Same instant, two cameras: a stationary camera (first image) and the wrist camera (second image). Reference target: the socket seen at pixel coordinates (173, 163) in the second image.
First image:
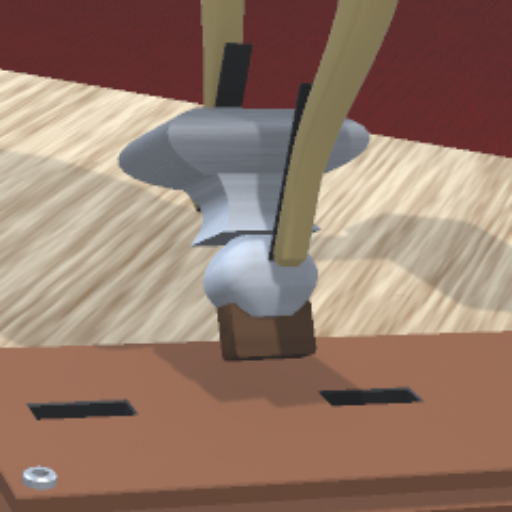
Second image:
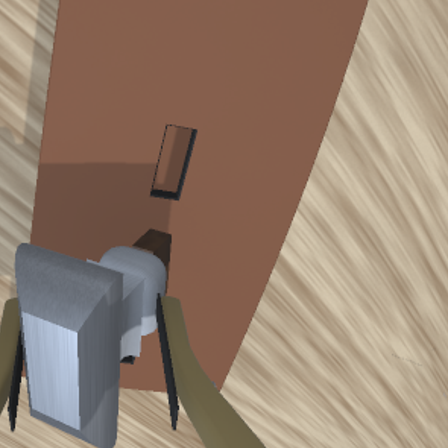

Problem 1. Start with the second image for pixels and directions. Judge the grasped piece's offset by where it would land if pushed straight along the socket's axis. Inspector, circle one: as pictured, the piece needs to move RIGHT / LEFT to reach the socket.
Right
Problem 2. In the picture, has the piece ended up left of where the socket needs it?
Yes
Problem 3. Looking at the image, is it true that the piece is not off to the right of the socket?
Yes
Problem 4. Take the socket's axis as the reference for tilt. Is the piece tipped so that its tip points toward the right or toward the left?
Its tip points toward the right.
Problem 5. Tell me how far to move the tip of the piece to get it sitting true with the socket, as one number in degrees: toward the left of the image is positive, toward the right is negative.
29°
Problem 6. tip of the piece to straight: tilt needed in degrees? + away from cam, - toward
-11°
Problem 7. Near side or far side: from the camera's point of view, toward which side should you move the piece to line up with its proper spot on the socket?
Near side
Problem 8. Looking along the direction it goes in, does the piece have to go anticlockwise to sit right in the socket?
No
